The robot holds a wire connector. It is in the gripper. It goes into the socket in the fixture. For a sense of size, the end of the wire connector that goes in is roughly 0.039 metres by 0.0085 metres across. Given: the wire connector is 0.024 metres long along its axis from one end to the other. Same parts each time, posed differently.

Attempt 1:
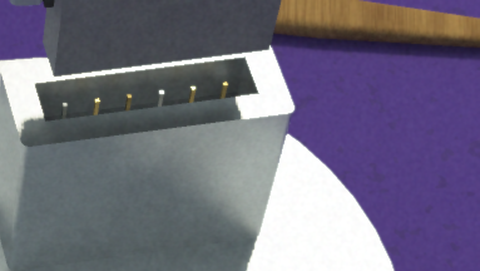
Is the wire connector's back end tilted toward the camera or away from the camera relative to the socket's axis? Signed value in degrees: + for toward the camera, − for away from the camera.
-1
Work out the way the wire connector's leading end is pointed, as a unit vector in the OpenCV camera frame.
[-0.01, 0.58, 0.81]

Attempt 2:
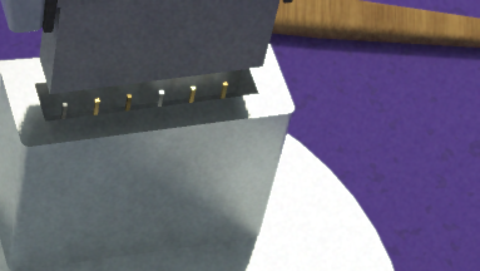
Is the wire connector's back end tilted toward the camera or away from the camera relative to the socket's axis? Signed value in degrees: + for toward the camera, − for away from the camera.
0
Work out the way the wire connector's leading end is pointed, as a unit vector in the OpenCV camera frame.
[-0.01, 0.57, 0.82]

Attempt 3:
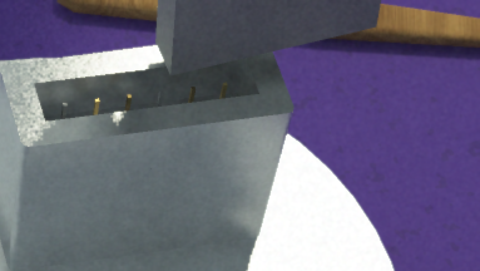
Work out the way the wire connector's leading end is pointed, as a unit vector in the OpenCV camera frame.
[0.07, 0.57, 0.82]

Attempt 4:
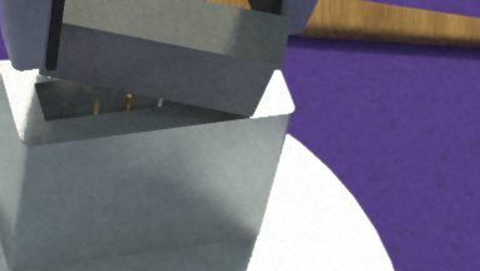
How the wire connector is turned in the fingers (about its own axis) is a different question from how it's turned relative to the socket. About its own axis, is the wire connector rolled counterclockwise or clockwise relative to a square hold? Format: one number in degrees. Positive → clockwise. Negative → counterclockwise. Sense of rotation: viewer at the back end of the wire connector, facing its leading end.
22
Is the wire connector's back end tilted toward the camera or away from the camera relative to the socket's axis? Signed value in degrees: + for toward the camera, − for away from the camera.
19
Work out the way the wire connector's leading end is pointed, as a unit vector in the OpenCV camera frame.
[0.00, 0.27, 0.96]

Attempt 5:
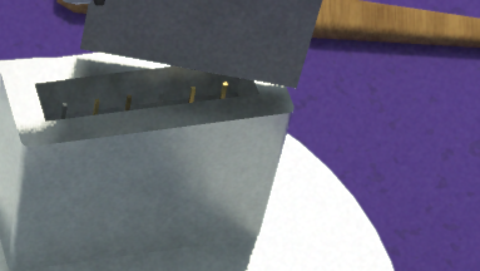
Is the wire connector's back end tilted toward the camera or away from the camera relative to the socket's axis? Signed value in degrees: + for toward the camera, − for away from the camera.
-8
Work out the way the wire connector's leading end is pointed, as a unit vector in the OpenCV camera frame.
[-0.07, 0.67, 0.74]

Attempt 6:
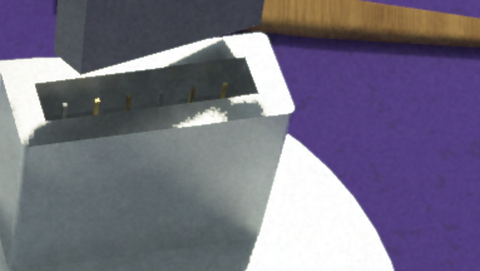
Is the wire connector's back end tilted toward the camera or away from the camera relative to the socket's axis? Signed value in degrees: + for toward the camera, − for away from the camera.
-17
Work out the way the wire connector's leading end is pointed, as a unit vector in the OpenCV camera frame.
[-0.02, 0.79, 0.61]

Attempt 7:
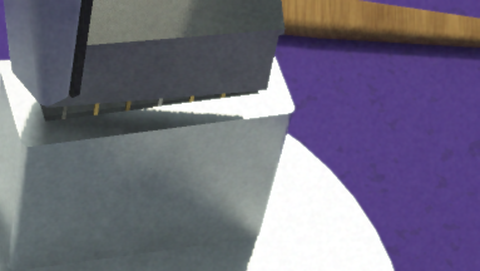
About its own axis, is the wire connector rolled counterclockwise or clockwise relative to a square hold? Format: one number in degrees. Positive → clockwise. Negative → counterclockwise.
28
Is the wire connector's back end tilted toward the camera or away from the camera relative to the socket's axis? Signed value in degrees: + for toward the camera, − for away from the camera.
17
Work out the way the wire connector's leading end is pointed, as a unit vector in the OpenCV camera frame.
[0.09, 0.31, 0.95]

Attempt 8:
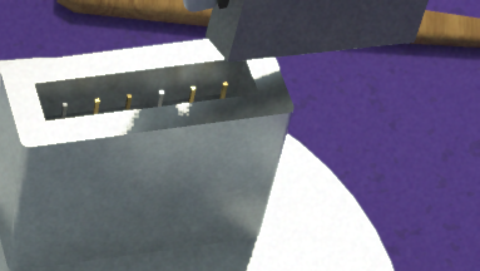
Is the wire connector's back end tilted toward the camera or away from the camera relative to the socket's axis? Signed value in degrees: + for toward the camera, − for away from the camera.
-16
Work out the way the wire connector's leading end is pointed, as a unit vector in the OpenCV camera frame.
[-0.12, 0.76, 0.64]
